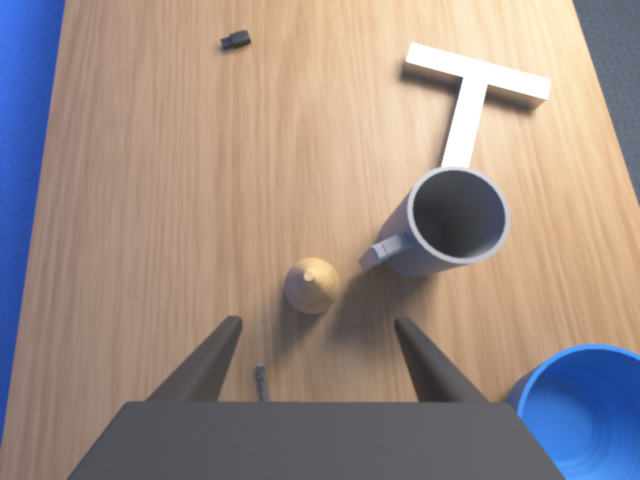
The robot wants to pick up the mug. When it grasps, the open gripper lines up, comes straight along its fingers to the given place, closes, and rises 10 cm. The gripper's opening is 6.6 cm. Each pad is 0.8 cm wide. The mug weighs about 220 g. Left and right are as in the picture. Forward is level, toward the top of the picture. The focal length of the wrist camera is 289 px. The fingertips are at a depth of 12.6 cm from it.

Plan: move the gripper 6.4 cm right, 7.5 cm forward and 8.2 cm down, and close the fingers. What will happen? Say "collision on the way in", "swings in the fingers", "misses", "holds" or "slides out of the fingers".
holds

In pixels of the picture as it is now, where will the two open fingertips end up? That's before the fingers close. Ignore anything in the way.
(358, 214) and (444, 215)

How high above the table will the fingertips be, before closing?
7.9 cm
